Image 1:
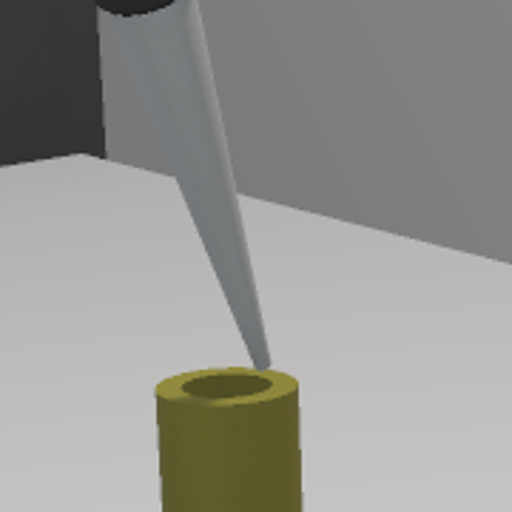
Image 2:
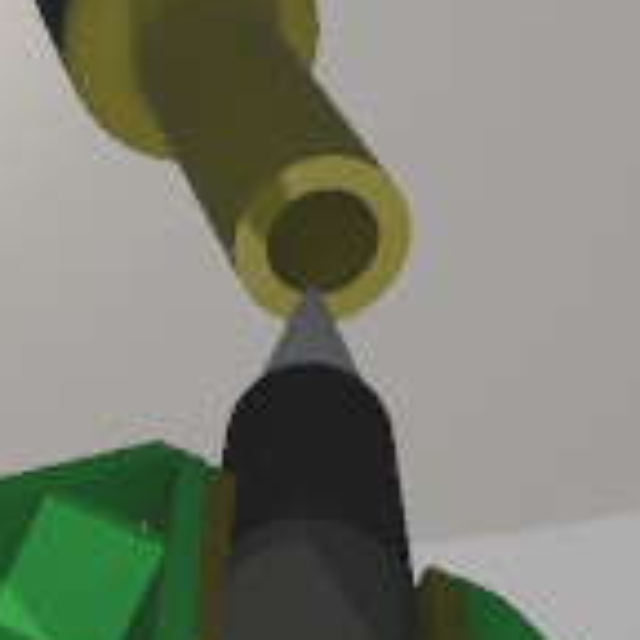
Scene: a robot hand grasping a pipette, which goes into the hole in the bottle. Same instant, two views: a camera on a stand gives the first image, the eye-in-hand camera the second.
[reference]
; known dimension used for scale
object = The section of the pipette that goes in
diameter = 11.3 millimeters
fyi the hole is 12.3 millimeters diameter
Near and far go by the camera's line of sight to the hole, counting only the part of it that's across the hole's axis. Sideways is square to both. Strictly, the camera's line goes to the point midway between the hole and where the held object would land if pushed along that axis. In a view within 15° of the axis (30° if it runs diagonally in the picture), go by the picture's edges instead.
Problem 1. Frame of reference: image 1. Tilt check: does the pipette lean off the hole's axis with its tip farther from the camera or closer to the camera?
farther
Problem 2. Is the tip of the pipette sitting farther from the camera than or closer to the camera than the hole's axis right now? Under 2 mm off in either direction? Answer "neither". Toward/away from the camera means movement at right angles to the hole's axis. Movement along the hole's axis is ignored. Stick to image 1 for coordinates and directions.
neither
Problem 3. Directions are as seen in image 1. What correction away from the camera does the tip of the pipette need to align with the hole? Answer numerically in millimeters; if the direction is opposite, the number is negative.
1
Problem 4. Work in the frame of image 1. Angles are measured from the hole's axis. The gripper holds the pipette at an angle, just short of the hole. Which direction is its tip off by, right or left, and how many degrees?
Right, 13 degrees
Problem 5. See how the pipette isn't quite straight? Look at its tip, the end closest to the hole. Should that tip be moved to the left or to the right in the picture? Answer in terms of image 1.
Left
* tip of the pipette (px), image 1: (263, 366)
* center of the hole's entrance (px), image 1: (226, 385)
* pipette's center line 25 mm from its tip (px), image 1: (212, 201)
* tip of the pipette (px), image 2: (311, 297)
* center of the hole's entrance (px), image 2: (323, 242)
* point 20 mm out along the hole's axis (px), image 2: (378, 329)
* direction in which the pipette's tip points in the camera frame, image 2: [0.00, -0.30, 0.96]
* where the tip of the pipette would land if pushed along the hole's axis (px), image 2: (304, 285)
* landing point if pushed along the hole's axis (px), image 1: (264, 387)
